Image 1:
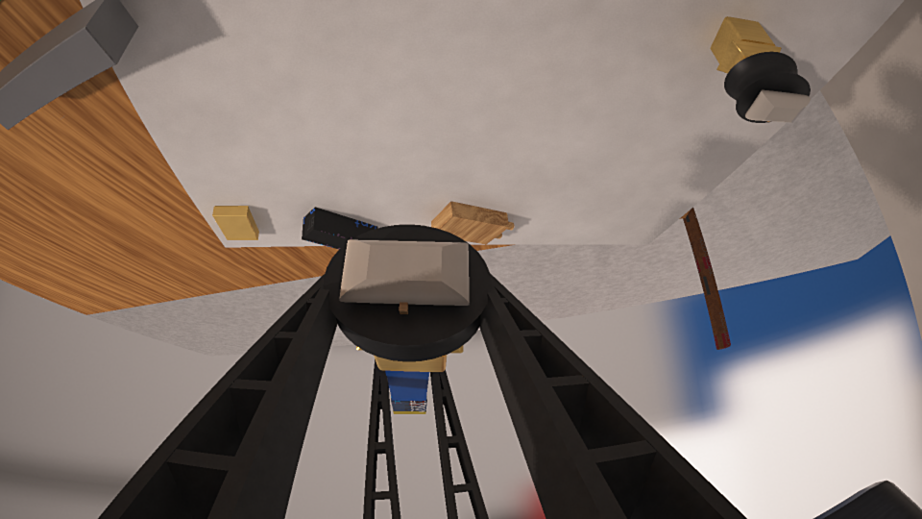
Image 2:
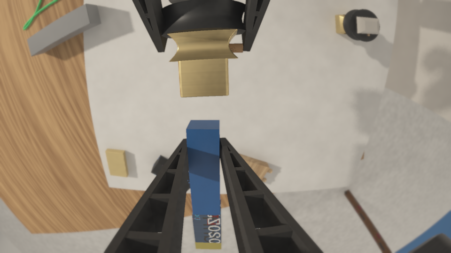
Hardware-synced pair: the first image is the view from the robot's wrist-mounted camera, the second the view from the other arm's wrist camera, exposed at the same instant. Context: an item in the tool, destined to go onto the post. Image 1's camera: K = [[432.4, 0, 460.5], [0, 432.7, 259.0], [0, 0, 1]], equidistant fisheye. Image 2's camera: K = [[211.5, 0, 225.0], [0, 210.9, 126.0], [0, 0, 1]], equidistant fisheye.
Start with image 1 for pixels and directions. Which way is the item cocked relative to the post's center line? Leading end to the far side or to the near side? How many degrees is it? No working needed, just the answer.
0°
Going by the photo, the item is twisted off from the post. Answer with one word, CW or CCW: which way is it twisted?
CW
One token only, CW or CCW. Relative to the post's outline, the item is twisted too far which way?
CW
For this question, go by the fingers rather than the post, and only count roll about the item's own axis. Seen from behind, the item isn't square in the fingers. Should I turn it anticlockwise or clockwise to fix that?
anticlockwise
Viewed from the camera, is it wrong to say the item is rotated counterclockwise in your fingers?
Yes
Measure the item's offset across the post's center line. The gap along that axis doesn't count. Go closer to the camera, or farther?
Farther.
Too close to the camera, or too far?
Too close.
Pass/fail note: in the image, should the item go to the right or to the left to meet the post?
To the left
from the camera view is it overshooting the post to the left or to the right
to the right
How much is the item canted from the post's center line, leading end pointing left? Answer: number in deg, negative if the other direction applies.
-2
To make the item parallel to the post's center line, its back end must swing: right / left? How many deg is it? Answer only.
2° right
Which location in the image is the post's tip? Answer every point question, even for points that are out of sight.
[407, 348]
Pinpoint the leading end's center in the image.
[412, 339]
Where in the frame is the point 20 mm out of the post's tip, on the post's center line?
[406, 331]
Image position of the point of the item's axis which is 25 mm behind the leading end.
[409, 313]
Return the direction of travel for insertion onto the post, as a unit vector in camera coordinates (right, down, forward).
[-0.10, 0.51, 0.85]
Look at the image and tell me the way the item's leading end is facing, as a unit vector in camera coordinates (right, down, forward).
[-0.06, 0.51, 0.86]
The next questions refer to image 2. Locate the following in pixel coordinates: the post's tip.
[203, 124]
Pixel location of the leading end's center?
[206, 92]
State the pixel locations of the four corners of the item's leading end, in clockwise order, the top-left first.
[179, 97], [188, 90], [229, 89], [229, 95]
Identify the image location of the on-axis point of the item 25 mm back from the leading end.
[204, 48]
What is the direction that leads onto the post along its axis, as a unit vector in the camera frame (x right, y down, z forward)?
[-0.01, 0.95, 0.30]
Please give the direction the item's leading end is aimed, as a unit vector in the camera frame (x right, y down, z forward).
[0.03, 0.95, 0.30]
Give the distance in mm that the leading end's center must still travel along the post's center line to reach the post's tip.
19.3 mm
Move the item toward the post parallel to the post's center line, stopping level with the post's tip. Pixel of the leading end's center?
[207, 125]
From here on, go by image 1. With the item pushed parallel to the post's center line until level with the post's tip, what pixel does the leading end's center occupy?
[412, 355]
